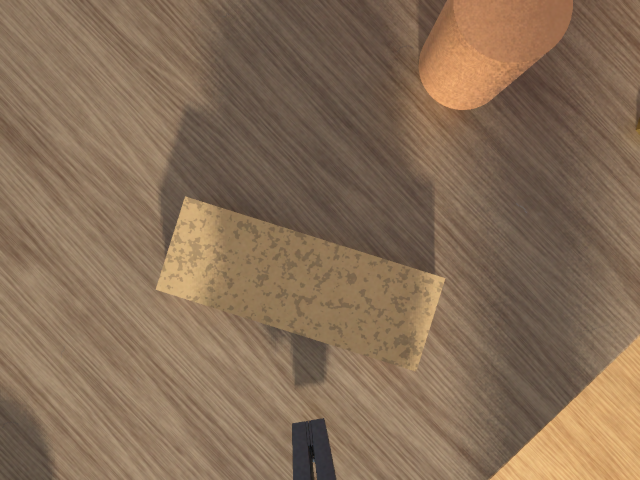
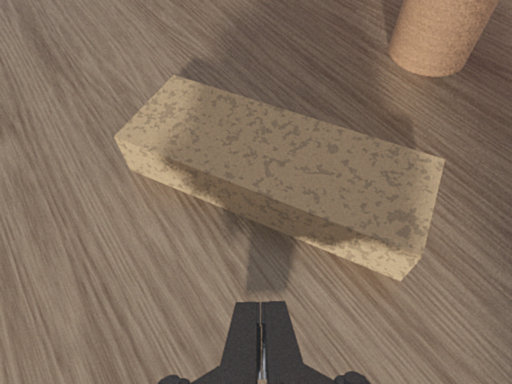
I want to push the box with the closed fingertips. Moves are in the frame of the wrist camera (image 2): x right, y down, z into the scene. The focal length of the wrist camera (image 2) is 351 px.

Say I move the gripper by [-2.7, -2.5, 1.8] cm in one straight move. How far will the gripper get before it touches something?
All the way

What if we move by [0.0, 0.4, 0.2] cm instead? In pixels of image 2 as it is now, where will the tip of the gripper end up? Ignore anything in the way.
[261, 337]
